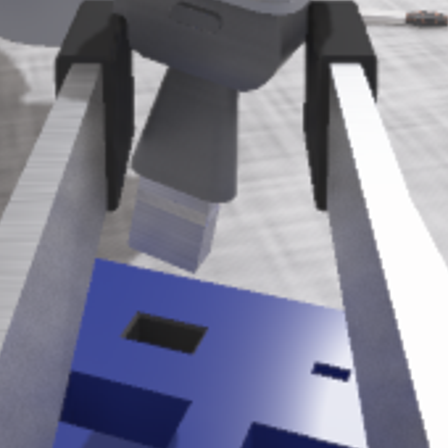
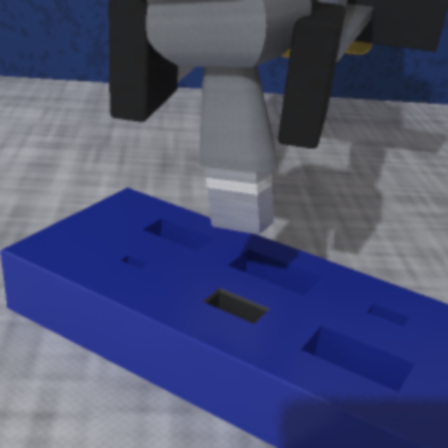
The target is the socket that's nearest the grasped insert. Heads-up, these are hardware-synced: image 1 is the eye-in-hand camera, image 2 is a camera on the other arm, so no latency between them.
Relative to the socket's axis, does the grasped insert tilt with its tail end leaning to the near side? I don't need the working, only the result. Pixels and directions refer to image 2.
No
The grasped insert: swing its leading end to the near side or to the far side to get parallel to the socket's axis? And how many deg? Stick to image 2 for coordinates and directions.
3.7° to the far side
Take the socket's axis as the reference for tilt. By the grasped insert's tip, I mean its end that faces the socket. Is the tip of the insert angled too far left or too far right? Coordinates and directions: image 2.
Too far right
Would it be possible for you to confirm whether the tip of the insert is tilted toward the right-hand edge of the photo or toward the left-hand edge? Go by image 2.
It is tilted toward the right-hand edge.
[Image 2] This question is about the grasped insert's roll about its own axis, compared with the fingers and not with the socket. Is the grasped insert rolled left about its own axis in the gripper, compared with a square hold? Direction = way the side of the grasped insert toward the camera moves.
Yes
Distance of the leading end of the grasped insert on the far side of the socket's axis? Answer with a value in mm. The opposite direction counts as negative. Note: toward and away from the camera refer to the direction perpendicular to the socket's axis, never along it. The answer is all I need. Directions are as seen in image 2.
4.8
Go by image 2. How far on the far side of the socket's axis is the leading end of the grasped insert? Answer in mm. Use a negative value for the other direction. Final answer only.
4.8
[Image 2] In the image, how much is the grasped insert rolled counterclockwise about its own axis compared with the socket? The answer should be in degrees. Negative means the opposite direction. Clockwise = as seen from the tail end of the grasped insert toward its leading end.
-1.5
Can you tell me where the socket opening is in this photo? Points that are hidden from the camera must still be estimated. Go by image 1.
(164, 332)
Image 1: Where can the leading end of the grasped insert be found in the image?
(168, 251)
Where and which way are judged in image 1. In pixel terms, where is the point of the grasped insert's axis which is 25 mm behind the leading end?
(191, 135)
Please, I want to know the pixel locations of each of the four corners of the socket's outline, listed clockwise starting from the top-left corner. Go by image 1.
(138, 313), (204, 329), (191, 352), (123, 335)
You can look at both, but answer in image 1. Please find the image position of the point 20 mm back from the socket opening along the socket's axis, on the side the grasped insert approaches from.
(162, 243)
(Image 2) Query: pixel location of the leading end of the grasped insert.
(242, 225)
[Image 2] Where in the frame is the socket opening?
(236, 305)
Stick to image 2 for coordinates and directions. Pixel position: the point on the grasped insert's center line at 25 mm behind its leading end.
(234, 126)
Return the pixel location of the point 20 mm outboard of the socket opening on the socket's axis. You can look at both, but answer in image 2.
(244, 238)
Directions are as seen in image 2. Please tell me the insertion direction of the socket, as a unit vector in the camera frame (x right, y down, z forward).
[-0.08, 0.83, 0.55]
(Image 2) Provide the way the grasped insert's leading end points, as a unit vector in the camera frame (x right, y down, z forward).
[0.10, 0.87, 0.48]
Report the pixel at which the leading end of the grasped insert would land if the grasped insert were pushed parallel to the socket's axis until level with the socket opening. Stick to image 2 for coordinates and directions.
(234, 294)
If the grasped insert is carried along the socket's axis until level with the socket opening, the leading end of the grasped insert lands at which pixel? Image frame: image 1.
(170, 348)
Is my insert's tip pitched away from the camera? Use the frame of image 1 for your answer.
Yes.
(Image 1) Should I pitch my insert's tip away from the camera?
No.
